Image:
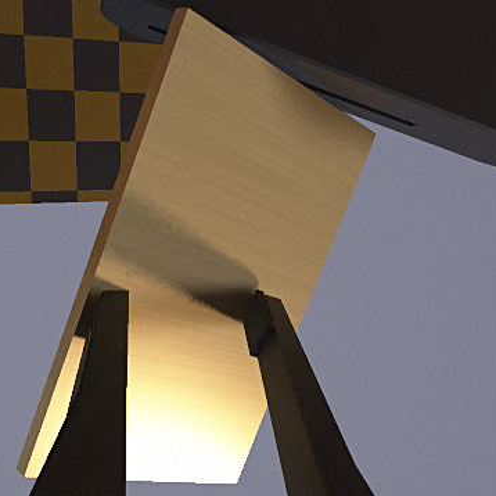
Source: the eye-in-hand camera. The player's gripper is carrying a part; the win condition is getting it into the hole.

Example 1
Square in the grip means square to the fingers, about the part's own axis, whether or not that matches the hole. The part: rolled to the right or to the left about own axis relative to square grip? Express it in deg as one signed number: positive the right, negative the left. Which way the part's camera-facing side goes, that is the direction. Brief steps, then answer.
Across its leading end, its midline runs from (283, 78) to (296, 79)
Square in the fingers, that would run from (287, 80) to (292, 77)
So it's rolled about 31° to the right
Final answer: 31
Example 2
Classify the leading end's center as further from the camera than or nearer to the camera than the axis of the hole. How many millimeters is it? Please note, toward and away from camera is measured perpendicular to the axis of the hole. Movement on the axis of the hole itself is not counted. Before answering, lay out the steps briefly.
Leading end at (289, 78), hole at (286, 77)
Gap along the axis ≈ 2.1 mm
Pushed straight in, it lands at (293, 69)
Its miss has a component of 10.3 px nearer to the camera
Scale that way ≈ 1.07 px/mm
Offset = 10.3 / 1.07 = 9.6 mm
Final answer: 9.6 mm nearer
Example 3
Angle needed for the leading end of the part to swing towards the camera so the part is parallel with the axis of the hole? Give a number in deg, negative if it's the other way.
2
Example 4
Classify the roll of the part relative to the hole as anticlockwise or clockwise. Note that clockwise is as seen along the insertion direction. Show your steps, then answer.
Across its leading end, its midline runs from (283, 78) to (296, 79)
Matched to the hole, that would run from (287, 80) to (292, 77)
So it's rolled about 31° clockwise
Final answer: clockwise
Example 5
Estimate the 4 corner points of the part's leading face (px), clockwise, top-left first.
(176, 6), (188, 6), (376, 133), (364, 132)
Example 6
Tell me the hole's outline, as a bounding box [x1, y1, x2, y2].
[147, 24, 418, 126]
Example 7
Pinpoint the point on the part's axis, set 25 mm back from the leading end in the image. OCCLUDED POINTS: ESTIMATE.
(247, 191)
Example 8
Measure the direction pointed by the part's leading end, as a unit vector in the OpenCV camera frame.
[0.34, -0.93, -0.15]
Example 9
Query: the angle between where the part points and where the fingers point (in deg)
67
